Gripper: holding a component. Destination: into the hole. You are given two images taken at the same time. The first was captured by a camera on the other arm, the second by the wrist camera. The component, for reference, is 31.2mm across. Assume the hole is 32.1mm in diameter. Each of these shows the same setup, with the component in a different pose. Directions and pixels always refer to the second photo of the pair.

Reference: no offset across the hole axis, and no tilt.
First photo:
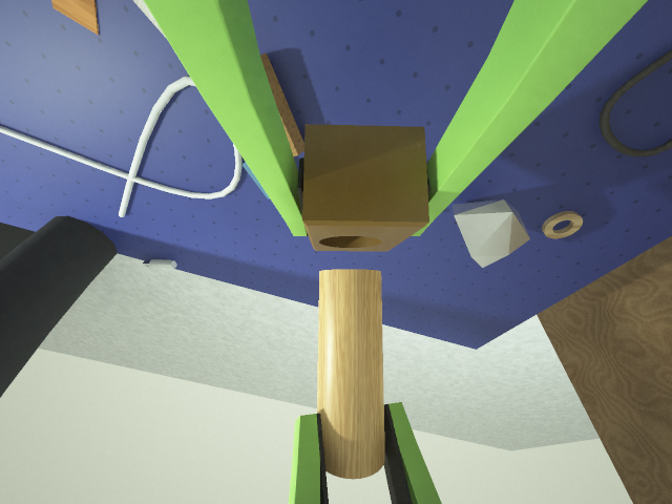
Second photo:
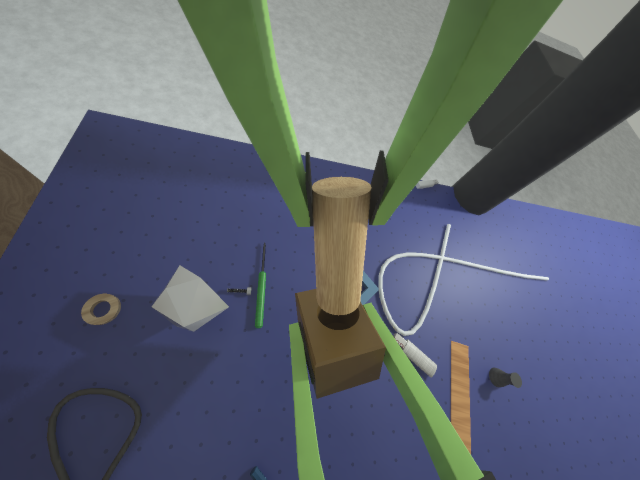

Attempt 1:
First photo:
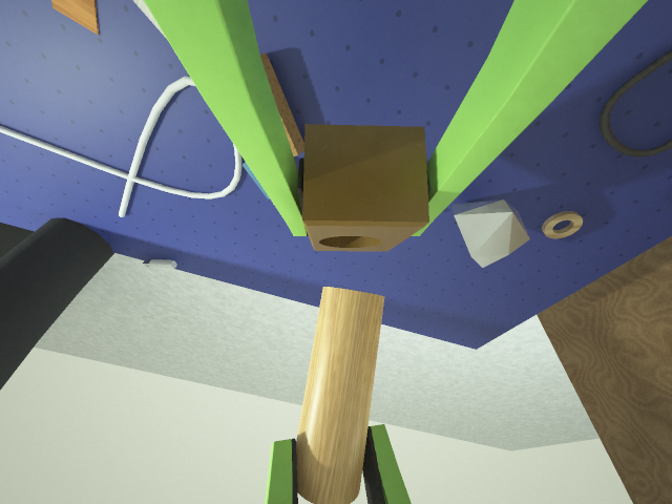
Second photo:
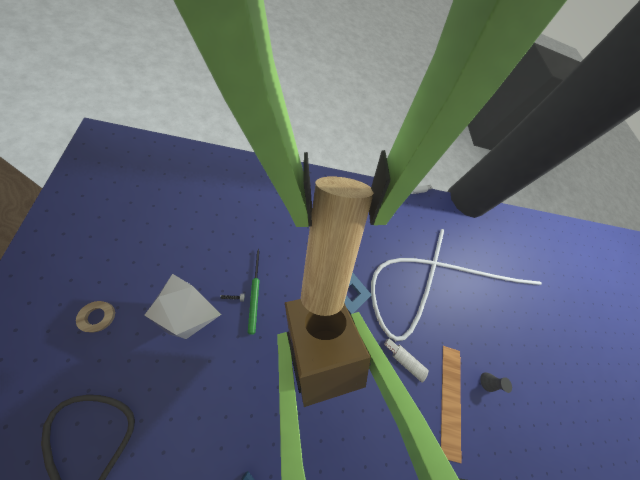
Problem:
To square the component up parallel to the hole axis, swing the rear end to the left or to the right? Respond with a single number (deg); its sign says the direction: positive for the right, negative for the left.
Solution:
-9
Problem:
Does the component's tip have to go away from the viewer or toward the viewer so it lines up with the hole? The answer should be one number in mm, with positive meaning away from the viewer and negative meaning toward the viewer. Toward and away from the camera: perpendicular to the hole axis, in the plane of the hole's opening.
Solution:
-0.4
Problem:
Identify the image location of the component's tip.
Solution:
x=322, y=298
